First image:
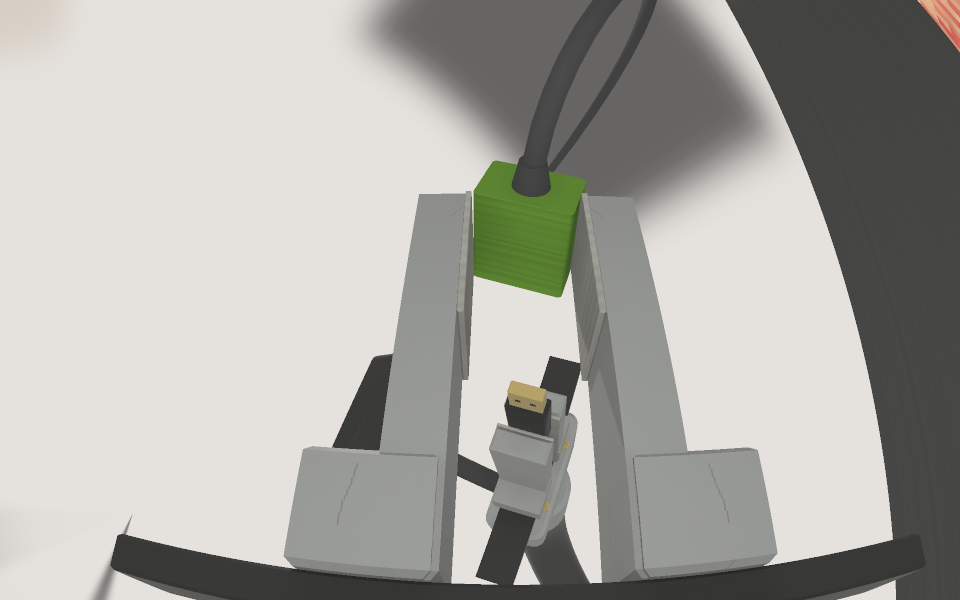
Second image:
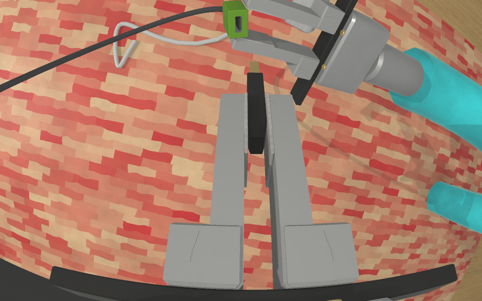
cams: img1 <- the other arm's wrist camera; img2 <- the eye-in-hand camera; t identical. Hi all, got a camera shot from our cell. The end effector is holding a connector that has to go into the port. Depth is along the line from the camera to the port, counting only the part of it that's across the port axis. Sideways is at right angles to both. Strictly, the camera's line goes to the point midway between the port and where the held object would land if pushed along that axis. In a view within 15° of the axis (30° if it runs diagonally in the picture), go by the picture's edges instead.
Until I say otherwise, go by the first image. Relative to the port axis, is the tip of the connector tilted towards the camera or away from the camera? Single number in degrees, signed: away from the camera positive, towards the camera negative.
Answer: -13
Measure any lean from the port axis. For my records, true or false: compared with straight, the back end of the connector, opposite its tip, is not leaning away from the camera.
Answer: False
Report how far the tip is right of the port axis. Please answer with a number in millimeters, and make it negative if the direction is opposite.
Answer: +4.3
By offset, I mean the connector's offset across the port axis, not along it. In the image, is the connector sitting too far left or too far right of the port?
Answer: Right
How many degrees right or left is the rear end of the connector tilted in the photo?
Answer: 5° right.
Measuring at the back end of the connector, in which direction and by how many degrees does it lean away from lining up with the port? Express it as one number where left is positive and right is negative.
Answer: -5°
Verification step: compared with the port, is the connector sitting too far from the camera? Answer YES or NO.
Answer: YES
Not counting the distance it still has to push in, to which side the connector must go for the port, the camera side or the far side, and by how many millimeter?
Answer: To the camera side, 3.7 mm.
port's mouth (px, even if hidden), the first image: (524, 268)
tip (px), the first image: (526, 390)
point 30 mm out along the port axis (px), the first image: (517, 346)
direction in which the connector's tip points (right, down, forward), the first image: [-0.11, -0.52, -0.85]
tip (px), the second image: (253, 70)
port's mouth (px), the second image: (238, 24)
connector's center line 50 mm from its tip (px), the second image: (256, 144)
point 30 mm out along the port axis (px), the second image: (249, 42)
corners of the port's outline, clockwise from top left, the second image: (235, 16), (242, 16), (242, 32), (235, 32)
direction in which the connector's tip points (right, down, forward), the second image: [0.01, -0.78, 0.63]
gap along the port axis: 56.8 mm
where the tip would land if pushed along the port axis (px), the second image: (232, 29)
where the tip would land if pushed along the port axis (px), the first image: (543, 260)
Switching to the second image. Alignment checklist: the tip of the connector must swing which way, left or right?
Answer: left
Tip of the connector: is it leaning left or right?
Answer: Right.
